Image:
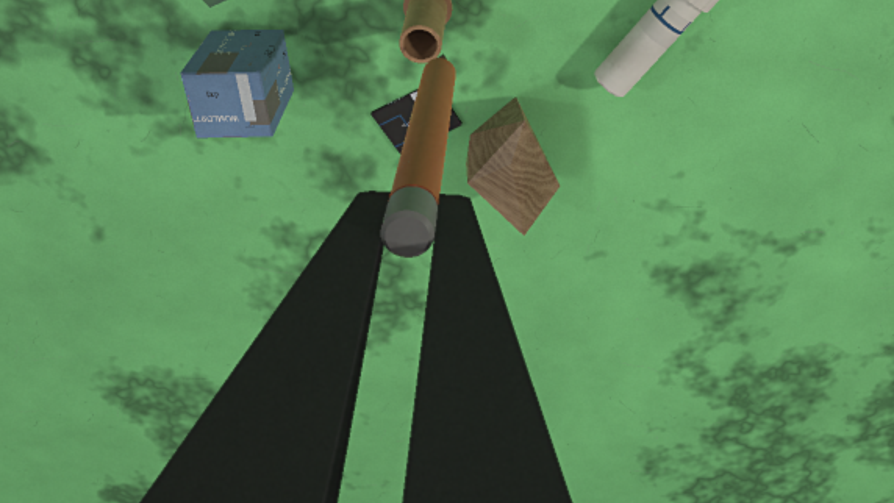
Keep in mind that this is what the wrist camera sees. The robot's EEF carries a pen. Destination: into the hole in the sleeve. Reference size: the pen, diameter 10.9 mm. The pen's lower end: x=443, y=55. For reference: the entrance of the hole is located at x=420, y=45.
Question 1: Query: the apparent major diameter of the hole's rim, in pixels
33 px
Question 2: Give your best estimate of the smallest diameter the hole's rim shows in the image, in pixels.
29 px
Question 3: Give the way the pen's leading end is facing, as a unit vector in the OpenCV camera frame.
[-0.06, -0.34, 0.94]
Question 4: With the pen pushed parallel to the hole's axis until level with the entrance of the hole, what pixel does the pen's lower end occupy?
x=444, y=42
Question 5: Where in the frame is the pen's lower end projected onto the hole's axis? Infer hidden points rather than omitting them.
x=417, y=58
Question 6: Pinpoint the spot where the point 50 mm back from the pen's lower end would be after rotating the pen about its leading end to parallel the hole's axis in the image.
x=432, y=129
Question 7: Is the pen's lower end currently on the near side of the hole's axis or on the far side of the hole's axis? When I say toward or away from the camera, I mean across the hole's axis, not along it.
Near side
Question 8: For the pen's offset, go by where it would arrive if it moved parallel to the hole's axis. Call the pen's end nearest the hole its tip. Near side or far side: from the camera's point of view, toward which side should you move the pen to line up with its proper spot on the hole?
Far side
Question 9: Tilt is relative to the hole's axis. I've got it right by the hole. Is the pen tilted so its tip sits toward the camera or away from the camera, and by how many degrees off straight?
Tip away from the camera, 11°
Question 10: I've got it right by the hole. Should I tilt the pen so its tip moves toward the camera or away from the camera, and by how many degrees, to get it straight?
Tip toward the camera, 11°
